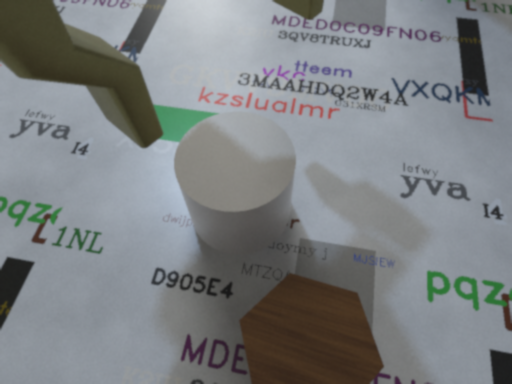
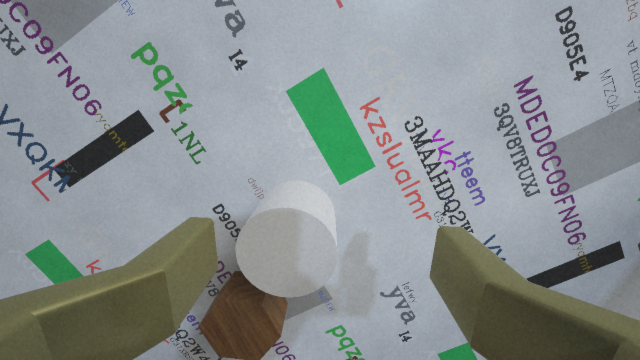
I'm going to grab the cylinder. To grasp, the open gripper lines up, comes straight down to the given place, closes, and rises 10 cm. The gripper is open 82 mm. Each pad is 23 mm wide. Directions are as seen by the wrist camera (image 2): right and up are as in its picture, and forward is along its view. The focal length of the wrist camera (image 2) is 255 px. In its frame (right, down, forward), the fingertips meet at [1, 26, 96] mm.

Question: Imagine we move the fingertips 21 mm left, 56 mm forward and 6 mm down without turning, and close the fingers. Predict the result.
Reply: It's held firmly, and lifts cleanly.
